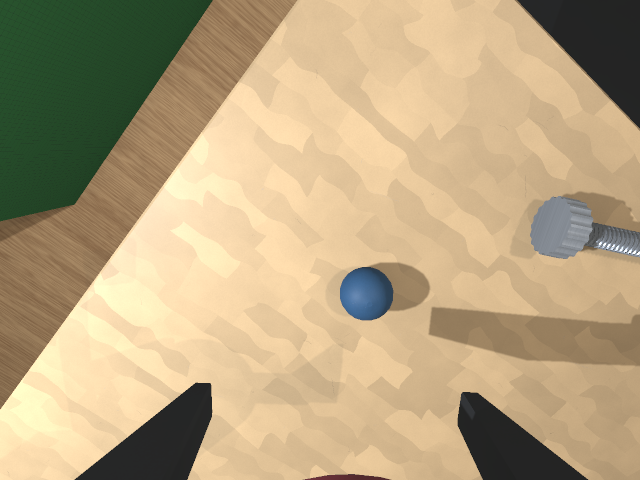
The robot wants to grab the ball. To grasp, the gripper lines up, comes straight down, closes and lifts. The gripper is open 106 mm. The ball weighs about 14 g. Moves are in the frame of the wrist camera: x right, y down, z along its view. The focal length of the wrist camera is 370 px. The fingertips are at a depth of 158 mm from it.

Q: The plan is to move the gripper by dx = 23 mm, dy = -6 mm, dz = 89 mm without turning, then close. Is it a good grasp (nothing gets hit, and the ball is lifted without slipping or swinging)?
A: No
